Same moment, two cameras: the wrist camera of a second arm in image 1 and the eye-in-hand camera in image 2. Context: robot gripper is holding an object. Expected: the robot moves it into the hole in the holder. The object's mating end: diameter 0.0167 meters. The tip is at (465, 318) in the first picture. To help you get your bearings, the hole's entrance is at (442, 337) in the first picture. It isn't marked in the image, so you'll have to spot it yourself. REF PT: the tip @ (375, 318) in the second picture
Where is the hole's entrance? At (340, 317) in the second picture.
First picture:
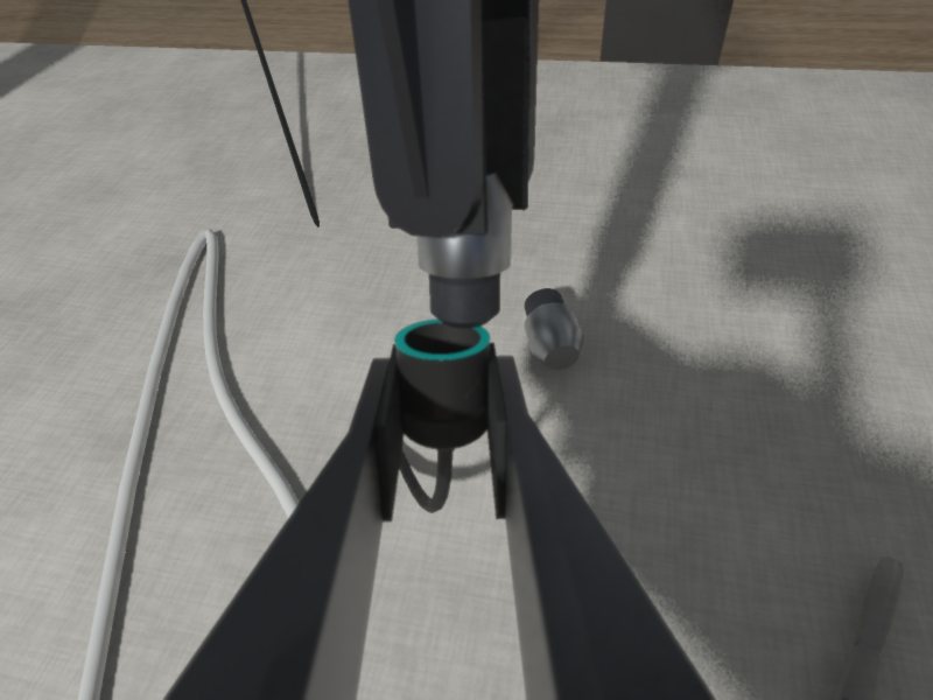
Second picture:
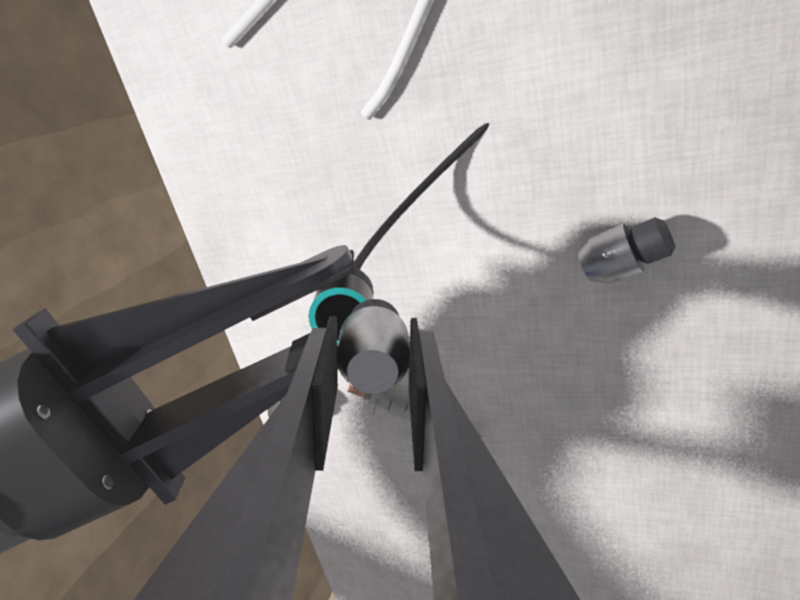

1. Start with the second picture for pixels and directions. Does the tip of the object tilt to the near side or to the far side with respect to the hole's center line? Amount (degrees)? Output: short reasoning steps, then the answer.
If it were straight, the object would be seen about 25° from end-on
It's seen about 25° from end-on
Its tail end leans 25 - 25 = 0°
=> 0°
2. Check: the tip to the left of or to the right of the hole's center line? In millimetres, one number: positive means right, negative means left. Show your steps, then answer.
Tip at (375, 318), hole at (340, 317)
Gap along the axis ≈ 0.2 mm
Pushed straight in, it lands at (375, 318)
Its miss has a component of 34.5 px right
Scale that way ≈ 2.99 px/mm
Offset = 34.5 / 2.99 = 11.5 mm
=> 11.5
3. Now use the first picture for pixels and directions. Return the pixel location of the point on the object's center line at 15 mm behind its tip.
(464, 258)
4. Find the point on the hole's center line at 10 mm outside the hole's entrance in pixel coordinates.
(441, 296)
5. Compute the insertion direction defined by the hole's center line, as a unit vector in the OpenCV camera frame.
[0.01, 0.90, 0.44]
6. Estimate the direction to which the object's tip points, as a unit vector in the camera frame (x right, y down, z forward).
[0.01, 0.90, 0.44]
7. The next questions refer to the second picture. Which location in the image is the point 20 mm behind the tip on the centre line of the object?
(373, 347)
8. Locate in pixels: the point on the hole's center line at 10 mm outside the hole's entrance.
(338, 331)
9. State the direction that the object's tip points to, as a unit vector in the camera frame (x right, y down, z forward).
[-0.02, -0.40, 0.92]
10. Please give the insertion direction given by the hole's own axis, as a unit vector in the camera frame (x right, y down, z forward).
[-0.02, -0.40, 0.92]
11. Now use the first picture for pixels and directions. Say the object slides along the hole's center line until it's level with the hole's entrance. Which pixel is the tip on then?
(465, 319)
